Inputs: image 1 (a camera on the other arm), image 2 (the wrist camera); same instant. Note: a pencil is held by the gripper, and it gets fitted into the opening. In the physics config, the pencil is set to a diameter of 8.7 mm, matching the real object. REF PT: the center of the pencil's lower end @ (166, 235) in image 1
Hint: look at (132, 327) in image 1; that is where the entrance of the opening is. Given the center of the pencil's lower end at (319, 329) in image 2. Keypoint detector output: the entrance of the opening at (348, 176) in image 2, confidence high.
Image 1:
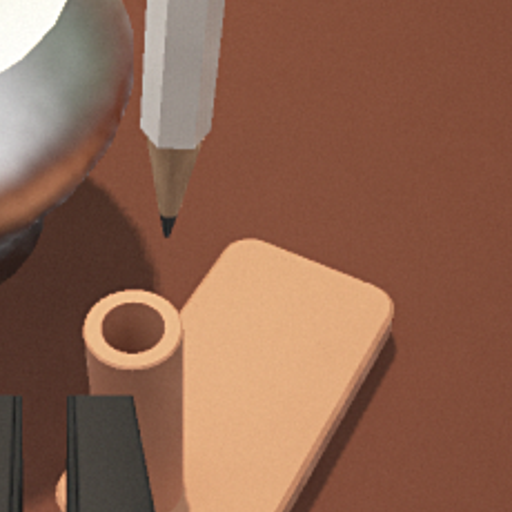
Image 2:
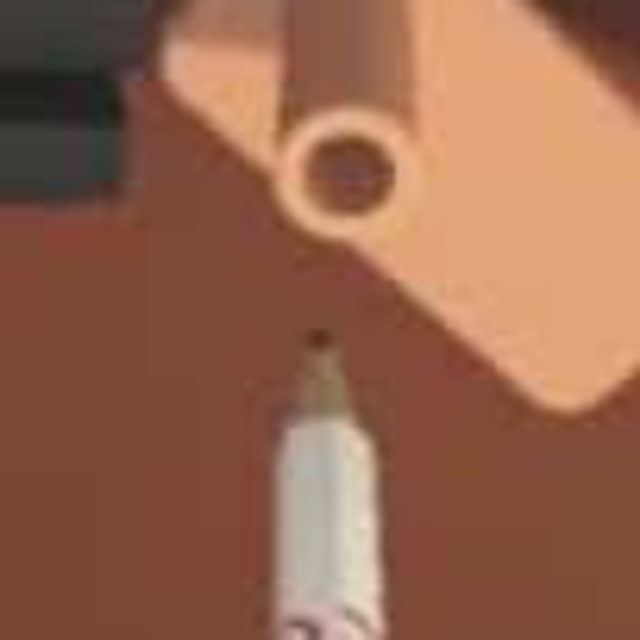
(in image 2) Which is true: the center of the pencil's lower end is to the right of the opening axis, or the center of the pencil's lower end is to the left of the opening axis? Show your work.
Leading end at (319, 329), opening at (348, 176)
Gap along the axis ≈ 22.7 mm
Pushed straight in, it lands at (321, 219)
Its miss has a component of 25.8 px to the left
Scale that way ≈ 9.68 px/mm
Offset = 25.8 / 9.68 = 2.7 mm
Answer: Left

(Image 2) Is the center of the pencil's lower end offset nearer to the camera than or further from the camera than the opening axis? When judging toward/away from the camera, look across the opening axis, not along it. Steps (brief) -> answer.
Image 2: leading end at (319, 329), opening at (348, 176)
Image 1: leading end at (166, 235), opening at (132, 327)
Let g be the gap along the axis, d the offset away from image 2's camera, and s the offset to the right in image 2
s ≈ -2.7 mm
In image 2 it looks 14.6 mm out along the axis: 0.45 g + 0.89 d + 0.01 s = 14.6
In image 1 it looks 12.3 mm out along the axis: 0.6 g + 0.13 d + 0.79 s = 12.3
Solving: g = 23.0 mm, d = 4.8 mm
Answer: Further

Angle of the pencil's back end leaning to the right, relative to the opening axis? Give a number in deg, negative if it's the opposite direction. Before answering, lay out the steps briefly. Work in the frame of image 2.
Leading end at (319, 329)
30 mm back along its center line: (325, 532)
If it were straight, that would be at (316, 510)
The difference has a component of 9.4 px to the right
At about 11.87 px/mm, that's 9.4 / 11.87 = 0.8 mm
Its back end leans asin(0.8 / 30) = 2° that way, so its leading end points to the left
Answer: 2

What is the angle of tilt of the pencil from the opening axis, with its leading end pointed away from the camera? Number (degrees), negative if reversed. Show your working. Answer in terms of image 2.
If it were straight, the pencil would be seen about 31° from end-on
It's seen about 35° from end-on
Its back end leans 35 - 31 = 4° further from the camera, so its leading end points nearer to the camera
Answer: -4
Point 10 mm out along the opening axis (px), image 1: (130, 286)
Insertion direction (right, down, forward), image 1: [0.10, 0.68, 0.73]
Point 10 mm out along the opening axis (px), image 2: (348, 221)
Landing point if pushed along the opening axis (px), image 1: (168, 334)
